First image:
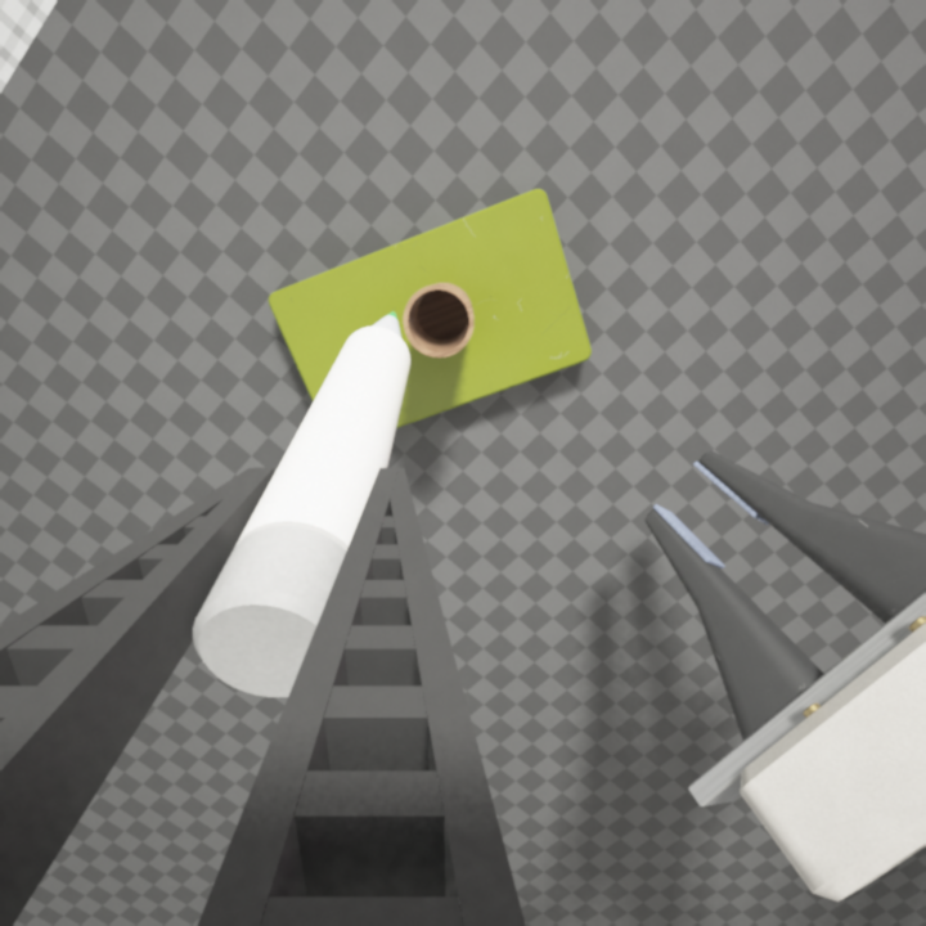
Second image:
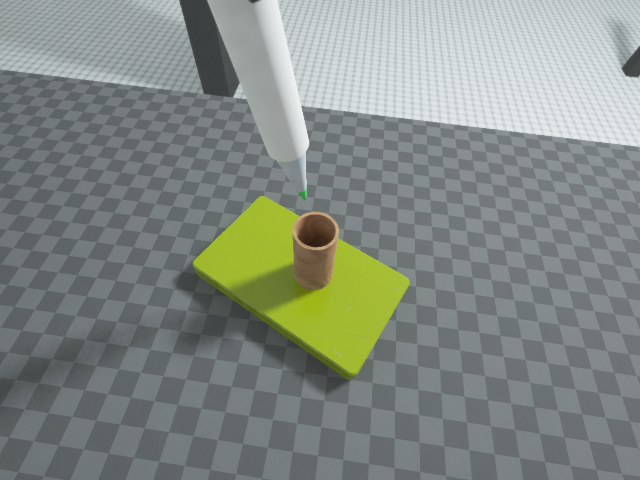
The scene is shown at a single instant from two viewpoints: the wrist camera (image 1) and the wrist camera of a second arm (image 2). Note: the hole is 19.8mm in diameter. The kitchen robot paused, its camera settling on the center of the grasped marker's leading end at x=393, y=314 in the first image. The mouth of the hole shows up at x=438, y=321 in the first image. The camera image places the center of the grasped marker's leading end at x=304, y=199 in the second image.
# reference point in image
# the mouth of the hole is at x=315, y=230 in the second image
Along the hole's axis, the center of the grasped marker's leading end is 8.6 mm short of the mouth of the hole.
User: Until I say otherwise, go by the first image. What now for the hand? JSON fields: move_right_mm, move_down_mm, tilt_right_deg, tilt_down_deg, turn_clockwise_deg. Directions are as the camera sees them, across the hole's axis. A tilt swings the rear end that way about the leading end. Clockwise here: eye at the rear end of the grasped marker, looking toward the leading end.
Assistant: {"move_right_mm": 13.4, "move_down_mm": 2.6, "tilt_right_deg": 0, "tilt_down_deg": -12, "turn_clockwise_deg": 0}
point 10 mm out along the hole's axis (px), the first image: x=437, y=324
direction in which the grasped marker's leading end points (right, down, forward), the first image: [0.00, -0.51, 0.86]
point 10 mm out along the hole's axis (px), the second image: x=316, y=217
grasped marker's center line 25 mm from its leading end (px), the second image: x=294, y=167
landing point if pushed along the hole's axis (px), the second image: x=304, y=210
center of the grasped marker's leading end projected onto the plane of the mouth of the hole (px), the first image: x=396, y=313

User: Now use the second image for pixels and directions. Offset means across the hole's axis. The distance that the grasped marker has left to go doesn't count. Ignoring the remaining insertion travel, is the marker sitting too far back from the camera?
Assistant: Yes.
